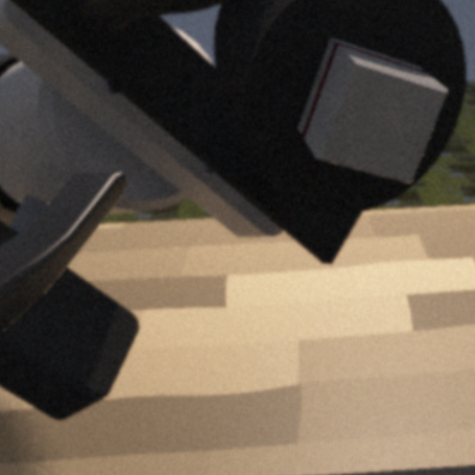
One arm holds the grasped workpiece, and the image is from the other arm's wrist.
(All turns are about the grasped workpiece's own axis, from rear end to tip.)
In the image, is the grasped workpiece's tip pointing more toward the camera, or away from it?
toward
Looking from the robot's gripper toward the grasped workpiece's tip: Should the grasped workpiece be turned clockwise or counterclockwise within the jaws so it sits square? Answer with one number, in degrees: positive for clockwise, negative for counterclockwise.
-27
